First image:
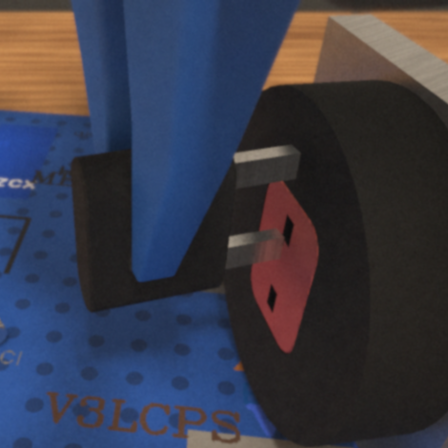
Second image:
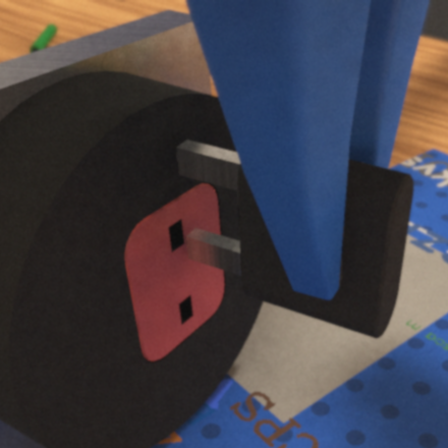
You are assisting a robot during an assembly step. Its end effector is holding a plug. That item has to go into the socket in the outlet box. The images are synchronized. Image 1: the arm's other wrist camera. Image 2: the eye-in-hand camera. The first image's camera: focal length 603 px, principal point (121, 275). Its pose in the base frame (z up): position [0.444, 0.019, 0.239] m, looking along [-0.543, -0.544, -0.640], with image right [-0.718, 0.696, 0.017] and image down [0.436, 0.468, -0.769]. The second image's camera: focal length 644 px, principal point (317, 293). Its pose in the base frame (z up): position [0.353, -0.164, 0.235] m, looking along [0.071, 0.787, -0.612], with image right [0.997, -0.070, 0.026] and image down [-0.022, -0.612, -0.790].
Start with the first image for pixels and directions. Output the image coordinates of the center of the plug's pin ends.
(287, 204)
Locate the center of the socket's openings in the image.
(279, 266)
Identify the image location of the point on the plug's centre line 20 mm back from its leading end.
(206, 218)
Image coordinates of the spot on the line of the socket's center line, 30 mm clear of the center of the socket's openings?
(164, 276)
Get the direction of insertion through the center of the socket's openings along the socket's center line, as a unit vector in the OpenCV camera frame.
[0.99, -0.09, 0.13]
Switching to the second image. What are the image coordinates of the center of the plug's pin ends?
(186, 201)
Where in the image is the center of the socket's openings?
(181, 274)
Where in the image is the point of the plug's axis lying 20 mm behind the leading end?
(266, 225)
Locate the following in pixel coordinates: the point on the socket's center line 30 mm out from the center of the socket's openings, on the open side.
(286, 317)
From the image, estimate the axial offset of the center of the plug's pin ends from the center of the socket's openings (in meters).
0.0025
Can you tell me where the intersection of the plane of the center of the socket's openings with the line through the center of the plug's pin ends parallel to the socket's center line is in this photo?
(177, 198)
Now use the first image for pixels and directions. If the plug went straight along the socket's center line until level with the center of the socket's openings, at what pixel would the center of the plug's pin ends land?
(297, 203)
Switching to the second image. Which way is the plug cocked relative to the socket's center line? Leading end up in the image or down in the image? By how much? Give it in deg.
3.4° down
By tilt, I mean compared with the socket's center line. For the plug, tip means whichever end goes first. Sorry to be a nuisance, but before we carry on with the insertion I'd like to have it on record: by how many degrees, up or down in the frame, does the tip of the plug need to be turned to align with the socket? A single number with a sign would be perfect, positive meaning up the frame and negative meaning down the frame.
+3.4°
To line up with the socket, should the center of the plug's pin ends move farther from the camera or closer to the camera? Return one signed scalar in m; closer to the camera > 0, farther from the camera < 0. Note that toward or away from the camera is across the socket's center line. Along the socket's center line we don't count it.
-0.0120
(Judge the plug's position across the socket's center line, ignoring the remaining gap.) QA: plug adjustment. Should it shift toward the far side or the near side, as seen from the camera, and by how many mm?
Far side, 12.0 mm
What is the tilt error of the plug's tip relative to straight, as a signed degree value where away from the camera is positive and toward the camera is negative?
-5.8°
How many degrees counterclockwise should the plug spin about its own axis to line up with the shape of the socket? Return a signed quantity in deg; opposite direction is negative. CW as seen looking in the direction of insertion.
-1.1
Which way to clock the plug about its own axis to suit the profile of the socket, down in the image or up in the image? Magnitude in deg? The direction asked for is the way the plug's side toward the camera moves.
1.1° up
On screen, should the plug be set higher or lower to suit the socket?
lower
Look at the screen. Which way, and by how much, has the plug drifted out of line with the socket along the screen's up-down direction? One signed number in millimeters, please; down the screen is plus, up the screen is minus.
-15.9 mm
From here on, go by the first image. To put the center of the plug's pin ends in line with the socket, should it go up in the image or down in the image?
Down
